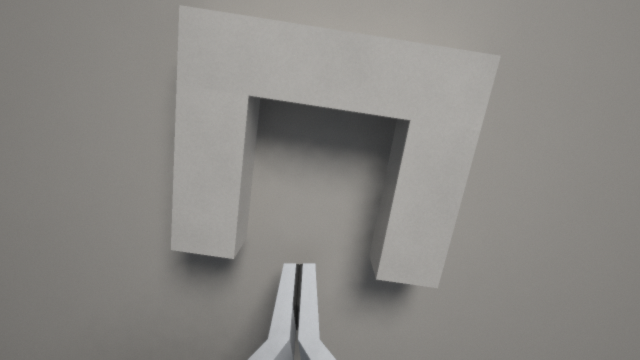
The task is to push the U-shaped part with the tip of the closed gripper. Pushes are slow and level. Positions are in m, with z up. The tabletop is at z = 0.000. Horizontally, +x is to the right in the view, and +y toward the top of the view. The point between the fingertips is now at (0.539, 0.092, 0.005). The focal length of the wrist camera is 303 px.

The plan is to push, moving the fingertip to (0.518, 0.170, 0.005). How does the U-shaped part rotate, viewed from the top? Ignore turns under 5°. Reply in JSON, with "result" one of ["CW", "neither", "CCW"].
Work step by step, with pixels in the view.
The push goes from (300, 277) to (235, 66).
In the view, it goes mostly up.
The center of mass is at (325, 137).
The push's line passes left of the center of mass.
Pushing up, left of the center of mass, turns it clockwise.
Answer: {"result": "CW"}

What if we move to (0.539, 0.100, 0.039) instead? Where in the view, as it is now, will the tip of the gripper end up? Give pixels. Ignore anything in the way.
(290, 319)

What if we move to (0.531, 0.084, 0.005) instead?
(281, 296)
